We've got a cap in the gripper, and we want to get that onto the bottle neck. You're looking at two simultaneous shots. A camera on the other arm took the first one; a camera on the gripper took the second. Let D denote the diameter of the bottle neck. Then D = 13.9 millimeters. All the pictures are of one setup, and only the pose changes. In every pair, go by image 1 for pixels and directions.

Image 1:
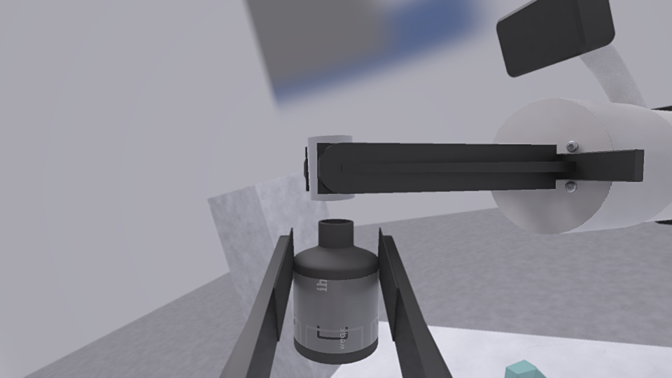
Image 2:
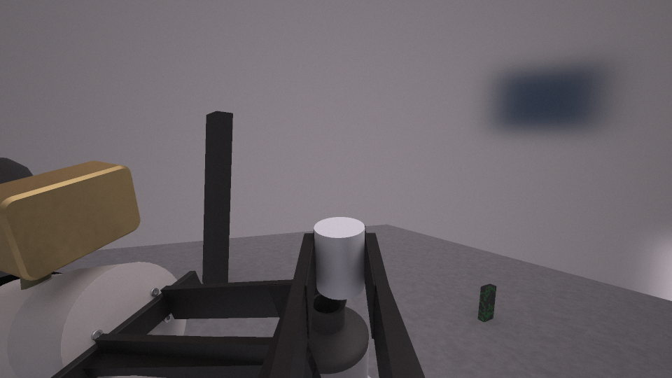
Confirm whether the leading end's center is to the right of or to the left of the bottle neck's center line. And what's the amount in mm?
left, 1.3 mm
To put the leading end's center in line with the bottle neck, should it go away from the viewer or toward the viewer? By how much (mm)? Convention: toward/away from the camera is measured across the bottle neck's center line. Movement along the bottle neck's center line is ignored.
toward, 5.1 mm
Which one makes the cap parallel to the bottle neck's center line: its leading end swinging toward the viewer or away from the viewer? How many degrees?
toward, 1°
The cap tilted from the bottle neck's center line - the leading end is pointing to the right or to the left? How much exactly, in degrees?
right, 3°

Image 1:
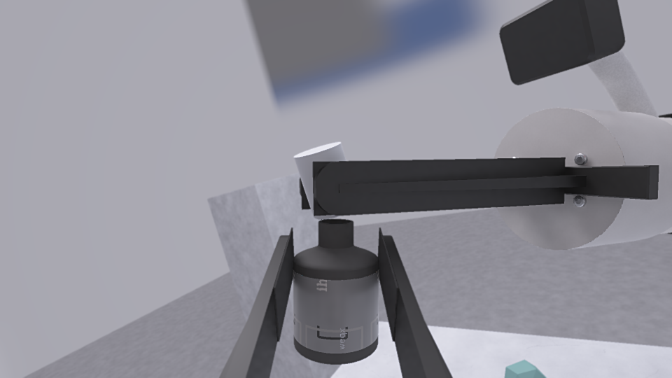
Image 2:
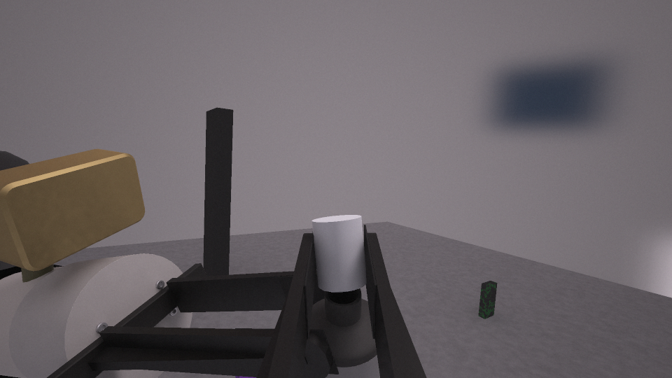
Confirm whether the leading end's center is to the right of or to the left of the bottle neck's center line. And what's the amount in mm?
0.0 mm
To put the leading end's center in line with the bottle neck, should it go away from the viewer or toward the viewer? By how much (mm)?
away, 0.1 mm
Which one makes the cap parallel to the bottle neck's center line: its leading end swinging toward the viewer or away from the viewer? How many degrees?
toward, 11°
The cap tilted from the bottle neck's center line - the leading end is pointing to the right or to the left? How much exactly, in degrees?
right, 17°

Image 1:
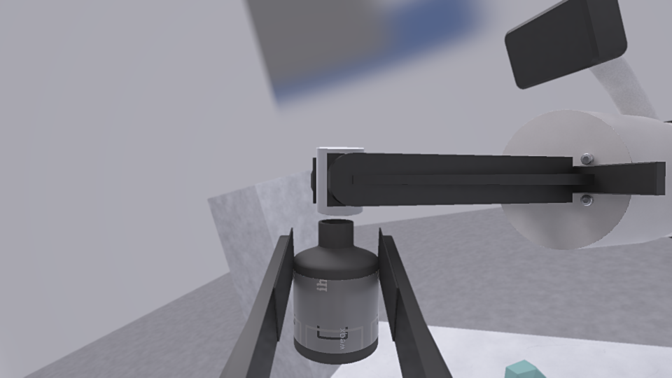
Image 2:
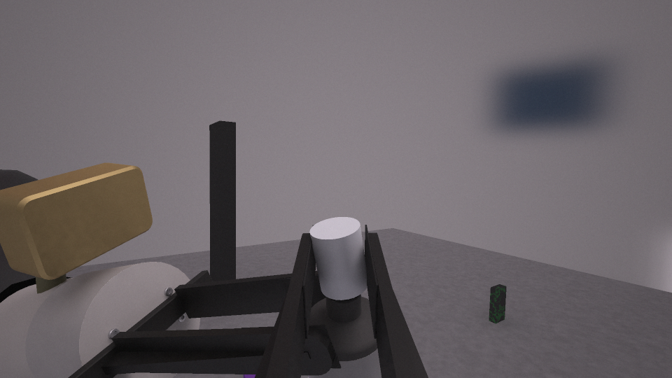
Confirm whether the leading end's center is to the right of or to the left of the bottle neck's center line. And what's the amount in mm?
right, 1.4 mm
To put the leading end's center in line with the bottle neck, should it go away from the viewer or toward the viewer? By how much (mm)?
toward, 1.3 mm
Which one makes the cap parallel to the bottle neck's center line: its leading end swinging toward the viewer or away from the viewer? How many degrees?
toward, 6°
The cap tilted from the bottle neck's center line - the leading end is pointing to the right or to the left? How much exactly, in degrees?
left, 1°

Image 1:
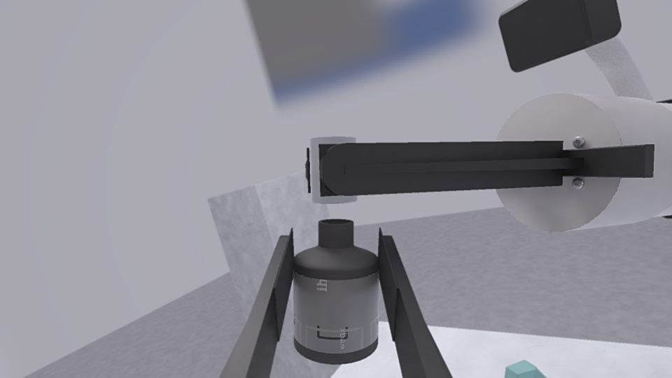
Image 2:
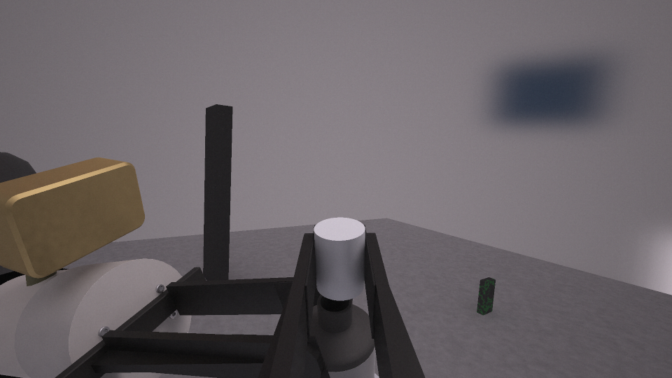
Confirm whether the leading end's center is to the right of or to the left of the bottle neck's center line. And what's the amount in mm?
left, 0.7 mm
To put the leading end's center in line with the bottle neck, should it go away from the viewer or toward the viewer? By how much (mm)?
toward, 2.2 mm
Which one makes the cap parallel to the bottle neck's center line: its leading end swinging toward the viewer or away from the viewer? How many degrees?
toward, 1°
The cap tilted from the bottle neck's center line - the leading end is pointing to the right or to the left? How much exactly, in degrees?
right, 1°

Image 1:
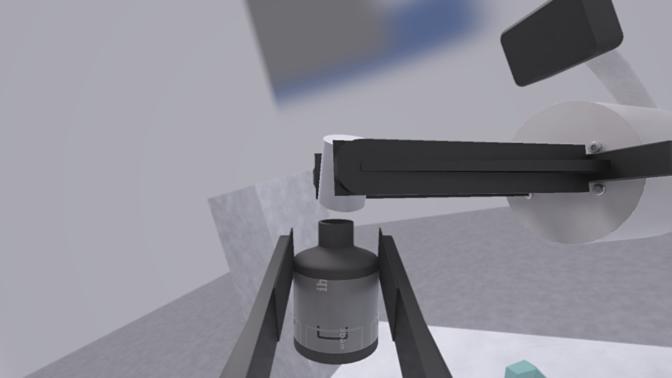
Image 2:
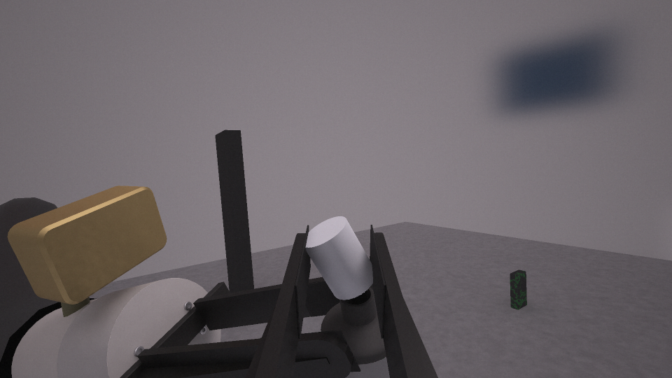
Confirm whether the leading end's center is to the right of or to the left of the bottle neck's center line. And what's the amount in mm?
right, 2.1 mm
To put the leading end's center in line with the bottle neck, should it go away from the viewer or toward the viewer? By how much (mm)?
toward, 0.8 mm
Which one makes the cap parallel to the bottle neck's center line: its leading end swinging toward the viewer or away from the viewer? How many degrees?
toward, 19°
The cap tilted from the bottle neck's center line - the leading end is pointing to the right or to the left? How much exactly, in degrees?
left, 6°
